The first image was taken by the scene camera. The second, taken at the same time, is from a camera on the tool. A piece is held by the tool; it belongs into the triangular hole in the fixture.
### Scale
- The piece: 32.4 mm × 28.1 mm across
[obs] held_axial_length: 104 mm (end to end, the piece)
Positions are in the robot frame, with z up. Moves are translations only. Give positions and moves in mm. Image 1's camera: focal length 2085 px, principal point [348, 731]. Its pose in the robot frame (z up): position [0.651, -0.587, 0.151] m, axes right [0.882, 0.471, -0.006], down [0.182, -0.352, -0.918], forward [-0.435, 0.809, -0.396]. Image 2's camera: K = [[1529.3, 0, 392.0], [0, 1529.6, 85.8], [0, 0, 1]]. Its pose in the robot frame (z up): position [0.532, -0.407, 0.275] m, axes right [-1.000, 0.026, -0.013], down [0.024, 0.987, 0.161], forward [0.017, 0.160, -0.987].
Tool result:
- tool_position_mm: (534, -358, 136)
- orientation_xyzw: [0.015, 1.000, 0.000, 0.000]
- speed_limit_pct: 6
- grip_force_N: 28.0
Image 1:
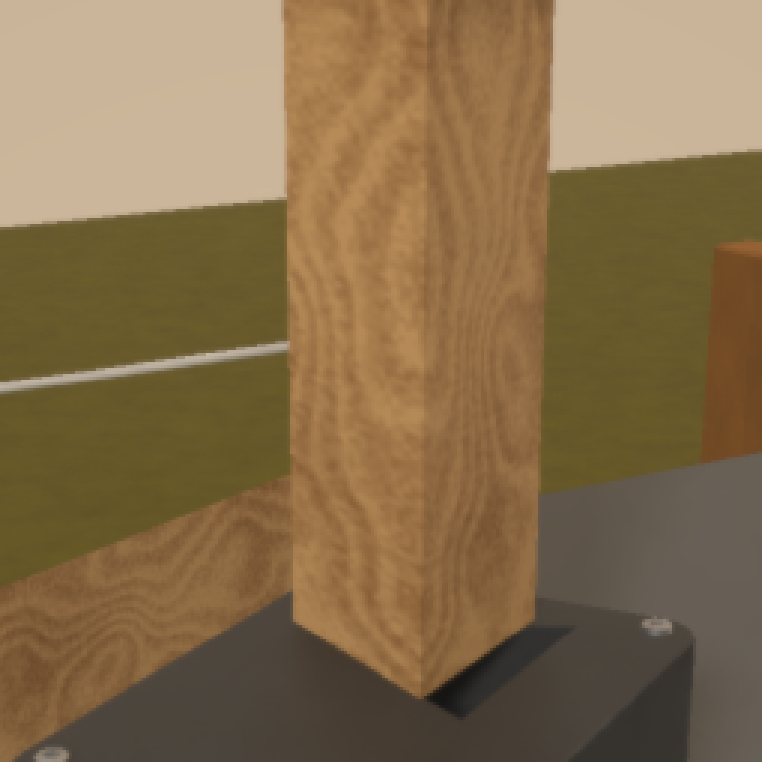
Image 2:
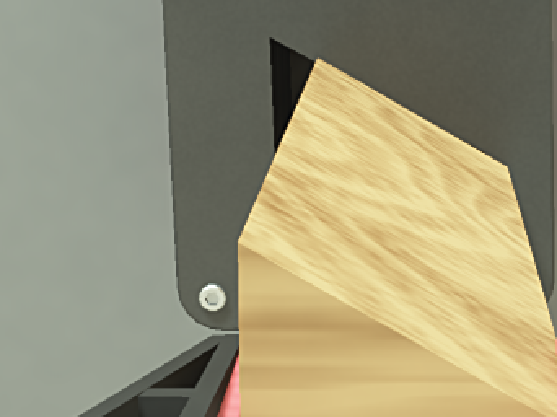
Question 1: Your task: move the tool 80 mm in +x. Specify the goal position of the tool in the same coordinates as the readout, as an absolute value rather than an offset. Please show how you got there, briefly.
Now at (534, -358, 136)
Move by (80, 0, 0)
x: 534 + 80 = 614
y: -358 + 0 = -358
z: 136 + 0 = 136
=> (614, -358, 136)

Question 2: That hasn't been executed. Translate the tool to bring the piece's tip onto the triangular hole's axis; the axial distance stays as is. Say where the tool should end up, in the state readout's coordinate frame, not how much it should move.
(539, -359, 136)

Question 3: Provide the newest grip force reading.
28.0 N
